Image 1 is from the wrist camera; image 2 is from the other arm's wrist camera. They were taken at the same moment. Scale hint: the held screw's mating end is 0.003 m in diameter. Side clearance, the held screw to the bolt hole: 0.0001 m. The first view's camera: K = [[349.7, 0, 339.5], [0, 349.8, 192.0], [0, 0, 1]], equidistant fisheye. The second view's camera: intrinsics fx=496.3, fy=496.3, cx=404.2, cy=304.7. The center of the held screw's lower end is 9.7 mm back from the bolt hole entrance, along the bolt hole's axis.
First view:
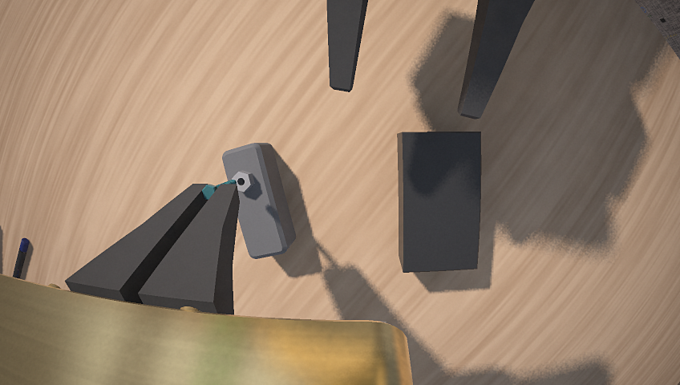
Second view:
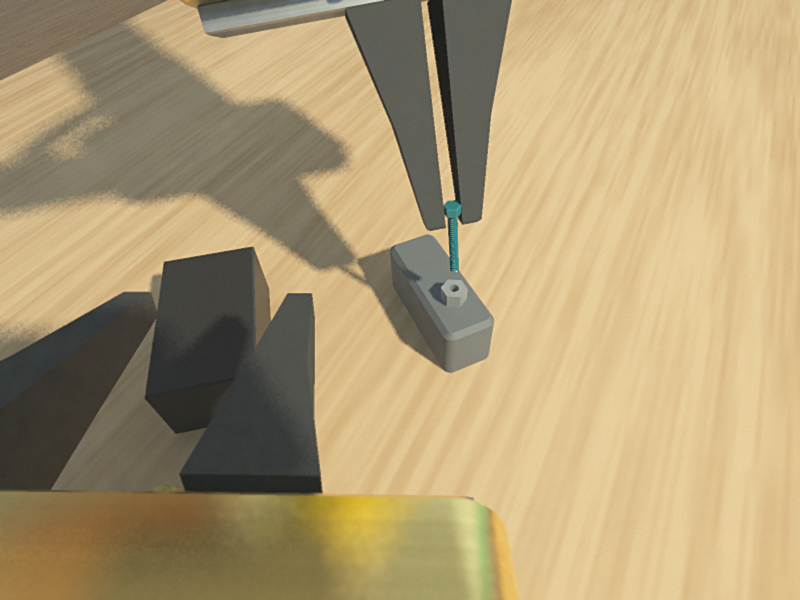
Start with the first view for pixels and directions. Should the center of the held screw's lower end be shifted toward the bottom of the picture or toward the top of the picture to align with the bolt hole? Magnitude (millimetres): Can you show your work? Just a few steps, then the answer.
Leading end at [233, 183], bolt hole at [241, 181]
Gap along the axis ≈ 9.7 mm
Pushed straight in, it lands at [241, 180]
Its miss has a component of 0.9 px toward the top of the picture
Scale that way ≈ 2.4 px/mm
Offset = 0.9 / 2.4 = 0.4 mm
Answer: Down, 0.4 mm
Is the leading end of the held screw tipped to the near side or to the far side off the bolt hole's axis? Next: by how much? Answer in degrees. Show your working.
If it were straight, the held screw would be seen about 23° from end-on
It's seen about 19° from end-on
Its tail end leans 23 - 19 = 4° to the near side, so its leading end points to the far side
Answer: Far side, 4°
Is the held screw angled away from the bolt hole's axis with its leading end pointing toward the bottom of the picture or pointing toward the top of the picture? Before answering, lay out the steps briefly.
Leading end at [233, 183]
20 mm back along its center line: [215, 190]
If it were straight, that would be at [211, 189]
The difference has a component of 1.6 px toward the bottom of the picture
At about 2.97 px/mm, that's 1.6 / 2.97 = 0.5 mm
Its tail end leans asin(0.5 / 20) = 1° that way, so its leading end points toward the top of the picture
Answer: Up
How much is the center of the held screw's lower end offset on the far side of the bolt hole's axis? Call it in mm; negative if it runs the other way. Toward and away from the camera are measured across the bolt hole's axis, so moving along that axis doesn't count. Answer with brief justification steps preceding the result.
The first view: leading end at [233, 183], bolt hole at [241, 181]
The second view: leading end at [454, 269], bolt hole at [454, 288]
Let g be the gap along the axis, d the offset away from the first view's camera, and s the offset downward in the first view
s ≈ -0.4 mm
In the first view it looks 3.1 mm out along the axis: 0.37 g + 0.93 d = 3.1
In the second view it looks 6.0 mm out along the axis: 0.67 g + 0.4 d + 0.63 s = 6.0
Solving: g = 9.6 mm, d = -0.5 mm
Answer: -0.5
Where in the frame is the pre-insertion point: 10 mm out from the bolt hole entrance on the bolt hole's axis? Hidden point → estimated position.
[232, 184]
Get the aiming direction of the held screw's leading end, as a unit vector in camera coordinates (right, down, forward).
[0.01, -0.15, 0.99]
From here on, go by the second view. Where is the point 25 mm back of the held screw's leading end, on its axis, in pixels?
[451, 207]
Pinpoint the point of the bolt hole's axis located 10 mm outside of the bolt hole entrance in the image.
[455, 267]
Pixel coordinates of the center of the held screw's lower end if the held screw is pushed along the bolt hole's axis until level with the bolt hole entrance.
[453, 289]
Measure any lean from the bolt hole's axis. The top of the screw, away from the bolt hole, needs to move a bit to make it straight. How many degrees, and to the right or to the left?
4° to the right
